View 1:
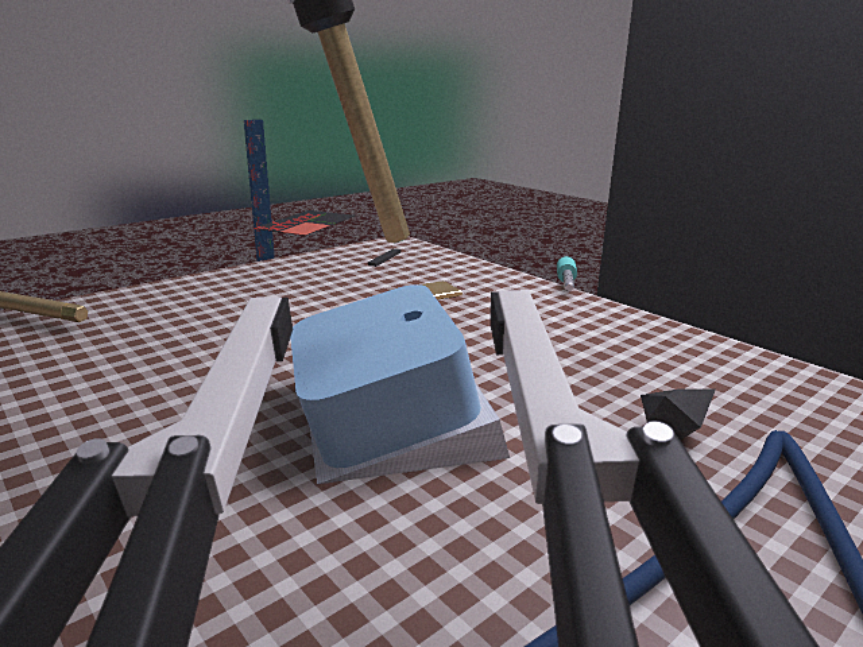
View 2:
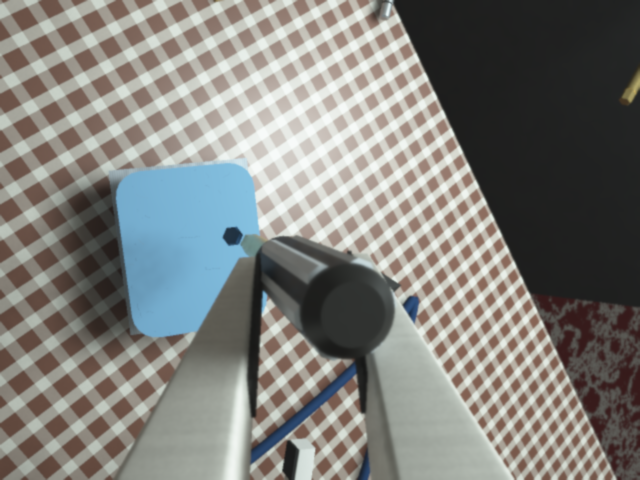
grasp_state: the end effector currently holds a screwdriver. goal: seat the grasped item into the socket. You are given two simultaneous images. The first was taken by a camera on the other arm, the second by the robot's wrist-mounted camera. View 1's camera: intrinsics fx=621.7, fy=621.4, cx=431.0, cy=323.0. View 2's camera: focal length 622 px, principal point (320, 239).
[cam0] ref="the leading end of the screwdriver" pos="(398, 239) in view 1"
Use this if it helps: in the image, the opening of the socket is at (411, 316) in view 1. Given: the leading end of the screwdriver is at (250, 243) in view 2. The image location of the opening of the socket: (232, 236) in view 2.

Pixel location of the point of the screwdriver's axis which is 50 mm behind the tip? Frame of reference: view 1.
(356, 105)
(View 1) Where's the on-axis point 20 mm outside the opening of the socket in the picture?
(398, 270)
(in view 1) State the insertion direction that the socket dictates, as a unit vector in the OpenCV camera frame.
[0.23, 0.87, 0.43]
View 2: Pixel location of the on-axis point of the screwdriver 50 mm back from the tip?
(269, 256)
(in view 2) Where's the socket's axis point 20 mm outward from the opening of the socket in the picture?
(239, 238)
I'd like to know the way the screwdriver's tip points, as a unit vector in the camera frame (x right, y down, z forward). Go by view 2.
[-0.23, -0.08, 0.97]
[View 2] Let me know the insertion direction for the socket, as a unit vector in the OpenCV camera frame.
[-0.27, -0.06, 0.96]
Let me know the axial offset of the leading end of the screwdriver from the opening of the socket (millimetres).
32.6 mm
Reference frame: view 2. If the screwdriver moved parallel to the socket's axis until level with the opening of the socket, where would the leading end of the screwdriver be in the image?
(239, 239)
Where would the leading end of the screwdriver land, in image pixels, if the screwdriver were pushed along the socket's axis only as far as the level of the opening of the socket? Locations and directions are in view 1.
(419, 315)
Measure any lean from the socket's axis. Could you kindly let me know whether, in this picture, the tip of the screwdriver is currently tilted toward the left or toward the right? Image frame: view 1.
The tip is tilted toward the right.
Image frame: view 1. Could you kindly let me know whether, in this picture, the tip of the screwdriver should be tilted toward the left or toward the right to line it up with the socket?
The tip should be tilted toward the left.
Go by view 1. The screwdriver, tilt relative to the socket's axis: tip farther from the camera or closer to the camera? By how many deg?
farther, 1°
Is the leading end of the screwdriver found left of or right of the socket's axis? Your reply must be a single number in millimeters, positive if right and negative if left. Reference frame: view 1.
3.1
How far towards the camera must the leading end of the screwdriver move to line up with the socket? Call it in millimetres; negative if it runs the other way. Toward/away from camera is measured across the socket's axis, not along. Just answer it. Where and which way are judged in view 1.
-1.3
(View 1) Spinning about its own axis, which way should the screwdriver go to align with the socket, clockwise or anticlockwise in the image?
It should go anticlockwise.
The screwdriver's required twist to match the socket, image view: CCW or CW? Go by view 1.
CCW
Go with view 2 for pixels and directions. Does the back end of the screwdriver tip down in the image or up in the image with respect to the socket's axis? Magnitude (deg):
down, 1°
